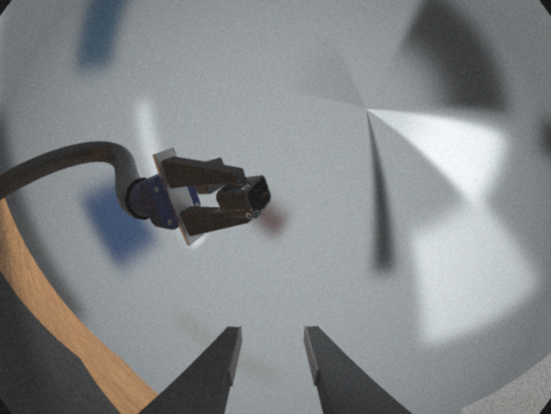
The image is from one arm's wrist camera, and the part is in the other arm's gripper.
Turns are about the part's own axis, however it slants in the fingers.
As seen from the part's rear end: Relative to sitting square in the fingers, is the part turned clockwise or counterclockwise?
Clockwise

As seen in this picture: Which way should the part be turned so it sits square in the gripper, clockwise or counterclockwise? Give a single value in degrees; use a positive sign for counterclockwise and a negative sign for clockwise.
-8

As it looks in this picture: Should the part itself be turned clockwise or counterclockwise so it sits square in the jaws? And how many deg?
Clockwise, 8 degrees

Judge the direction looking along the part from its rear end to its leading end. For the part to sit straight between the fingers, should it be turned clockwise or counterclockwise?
Counterclockwise
